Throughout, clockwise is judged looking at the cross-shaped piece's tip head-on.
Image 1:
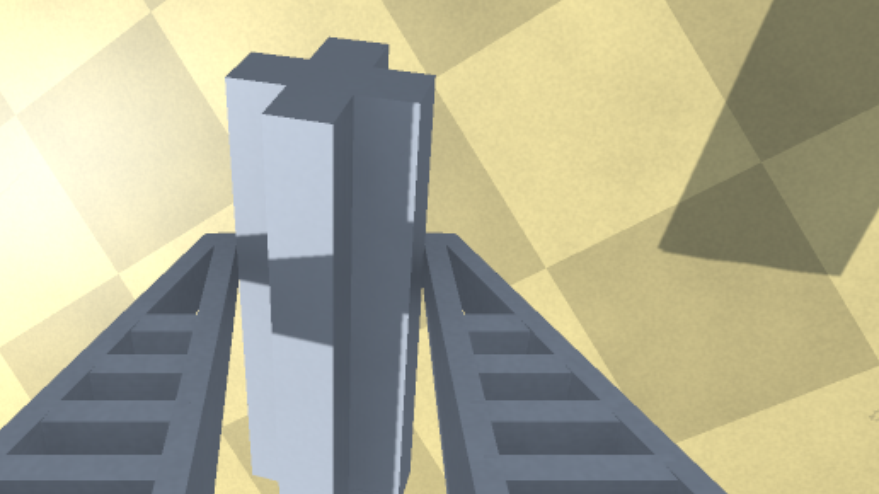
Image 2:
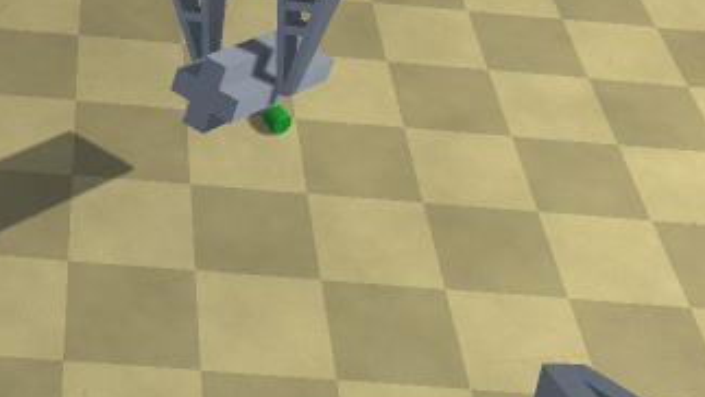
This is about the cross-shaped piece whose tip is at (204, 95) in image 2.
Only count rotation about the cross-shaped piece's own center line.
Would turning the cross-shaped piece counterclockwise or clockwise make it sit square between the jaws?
counterclockwise
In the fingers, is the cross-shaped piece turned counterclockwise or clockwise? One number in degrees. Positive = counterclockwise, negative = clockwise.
-18
